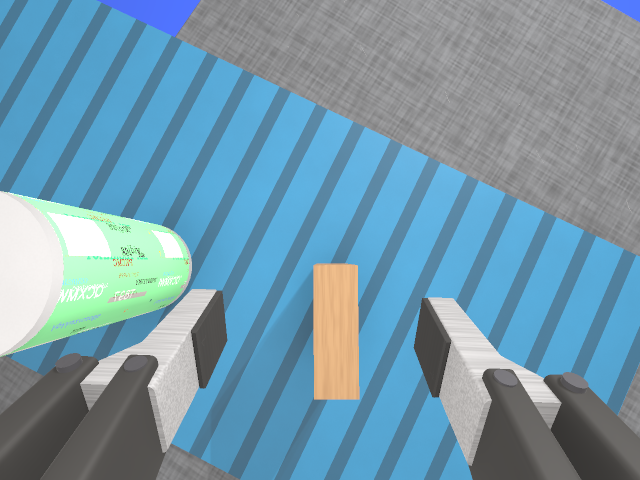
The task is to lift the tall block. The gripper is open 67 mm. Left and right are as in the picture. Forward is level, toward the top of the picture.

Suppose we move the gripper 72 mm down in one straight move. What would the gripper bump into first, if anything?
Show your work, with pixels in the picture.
Path of the gripper's tip: [321, 319] to [321, 295]
Height above the table: 127 mm to 55 mm
Nothing is in the way.
Answer: Nothing

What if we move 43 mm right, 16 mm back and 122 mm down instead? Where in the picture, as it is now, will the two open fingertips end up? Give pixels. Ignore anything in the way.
[335, 307] and [426, 311]

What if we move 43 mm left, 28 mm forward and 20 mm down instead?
[141, 239] and [299, 245]

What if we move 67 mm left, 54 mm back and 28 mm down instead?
[87, 432] and [242, 438]

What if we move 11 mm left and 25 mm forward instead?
[195, 243] and [384, 250]
